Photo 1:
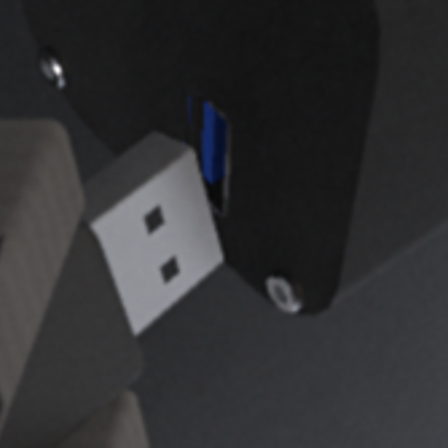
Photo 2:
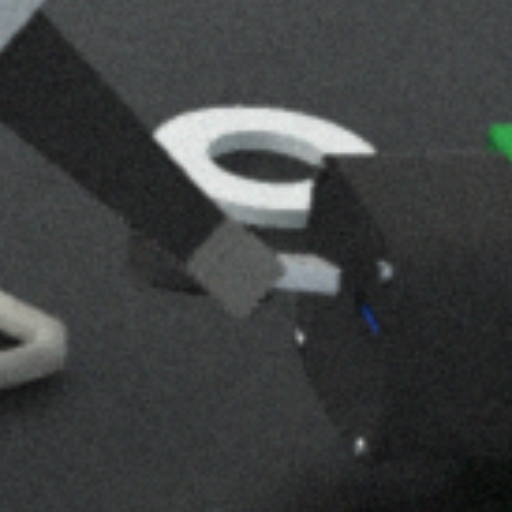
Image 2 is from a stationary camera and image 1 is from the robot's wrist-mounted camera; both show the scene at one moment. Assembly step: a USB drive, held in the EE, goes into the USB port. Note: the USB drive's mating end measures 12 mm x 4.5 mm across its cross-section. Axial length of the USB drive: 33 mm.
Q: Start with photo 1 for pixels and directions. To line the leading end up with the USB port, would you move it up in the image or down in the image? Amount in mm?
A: Up, 2 mm

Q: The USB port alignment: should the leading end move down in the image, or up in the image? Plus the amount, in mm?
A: Up, 2 mm

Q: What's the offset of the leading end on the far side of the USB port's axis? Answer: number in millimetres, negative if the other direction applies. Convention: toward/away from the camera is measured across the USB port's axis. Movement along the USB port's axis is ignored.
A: -6

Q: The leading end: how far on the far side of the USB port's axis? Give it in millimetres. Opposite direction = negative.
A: -6

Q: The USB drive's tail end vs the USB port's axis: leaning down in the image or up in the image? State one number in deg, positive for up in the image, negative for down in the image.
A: -7.1

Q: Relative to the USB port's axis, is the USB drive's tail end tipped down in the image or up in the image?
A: Down

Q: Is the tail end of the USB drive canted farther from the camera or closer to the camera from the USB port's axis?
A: Closer

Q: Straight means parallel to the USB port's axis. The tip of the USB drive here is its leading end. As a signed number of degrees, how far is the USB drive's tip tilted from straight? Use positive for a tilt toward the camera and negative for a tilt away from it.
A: -4.4°

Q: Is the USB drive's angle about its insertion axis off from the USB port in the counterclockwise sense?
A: Yes.

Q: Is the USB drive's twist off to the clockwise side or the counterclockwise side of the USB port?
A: counterclockwise
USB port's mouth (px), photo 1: (207,153)
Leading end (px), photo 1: (191,196)
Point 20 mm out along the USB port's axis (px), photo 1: (13,263)
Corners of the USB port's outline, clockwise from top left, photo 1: (190,87), (228,122), (223,215), (188,182)
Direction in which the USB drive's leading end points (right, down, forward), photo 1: [0.57, -0.63, 0.53]
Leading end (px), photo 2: (326,275)
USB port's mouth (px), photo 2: (366,314)
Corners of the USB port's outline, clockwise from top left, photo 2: (357,285), (378,319), (375,344), (354,309)
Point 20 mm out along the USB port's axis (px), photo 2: (253,318)
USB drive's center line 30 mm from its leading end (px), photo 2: (158,258)
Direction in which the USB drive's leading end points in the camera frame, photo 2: [0.87, 0.06, 0.49]
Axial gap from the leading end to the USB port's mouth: 6 mm
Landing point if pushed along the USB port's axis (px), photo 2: (362,274)
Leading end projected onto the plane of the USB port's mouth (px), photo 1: (251,161)

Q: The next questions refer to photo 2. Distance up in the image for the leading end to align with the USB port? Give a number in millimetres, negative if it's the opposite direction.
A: -7
